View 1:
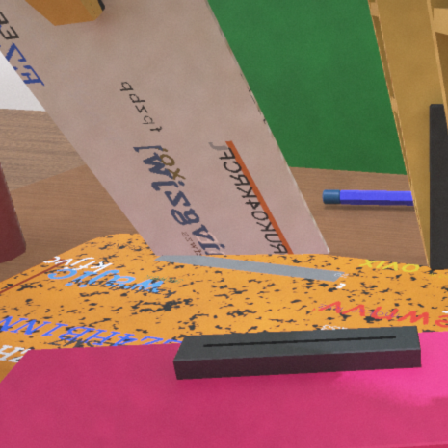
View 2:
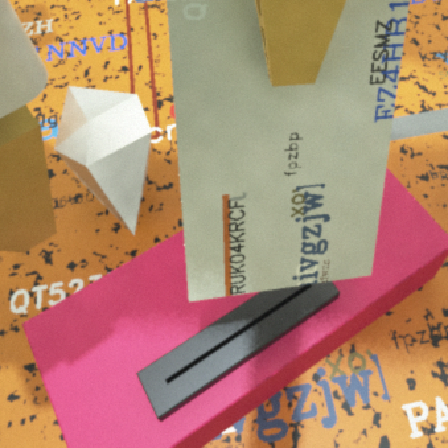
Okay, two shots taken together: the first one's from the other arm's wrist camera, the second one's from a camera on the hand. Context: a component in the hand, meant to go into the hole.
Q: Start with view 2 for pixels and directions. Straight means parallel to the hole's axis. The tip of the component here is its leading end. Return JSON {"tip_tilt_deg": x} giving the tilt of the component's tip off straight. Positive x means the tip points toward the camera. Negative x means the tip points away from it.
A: {"tip_tilt_deg": 26}

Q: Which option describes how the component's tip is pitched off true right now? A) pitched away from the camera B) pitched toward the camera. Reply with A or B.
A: B

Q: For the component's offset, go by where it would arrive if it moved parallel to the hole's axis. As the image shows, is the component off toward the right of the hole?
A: Yes

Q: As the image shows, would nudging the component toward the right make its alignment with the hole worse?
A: Yes

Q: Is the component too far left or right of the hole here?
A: right

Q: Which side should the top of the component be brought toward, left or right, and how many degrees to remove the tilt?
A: Left, 5°

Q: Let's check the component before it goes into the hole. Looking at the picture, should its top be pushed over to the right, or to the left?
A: Left

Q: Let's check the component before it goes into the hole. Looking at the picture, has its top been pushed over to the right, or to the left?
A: Right

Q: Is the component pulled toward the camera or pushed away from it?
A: pushed

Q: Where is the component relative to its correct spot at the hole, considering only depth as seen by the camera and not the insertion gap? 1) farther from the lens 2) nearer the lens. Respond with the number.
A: 1

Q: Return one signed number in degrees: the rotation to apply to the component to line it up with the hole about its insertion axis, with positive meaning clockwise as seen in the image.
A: -21

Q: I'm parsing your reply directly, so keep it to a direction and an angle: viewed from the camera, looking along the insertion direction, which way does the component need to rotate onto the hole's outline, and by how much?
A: counterclockwise 21°
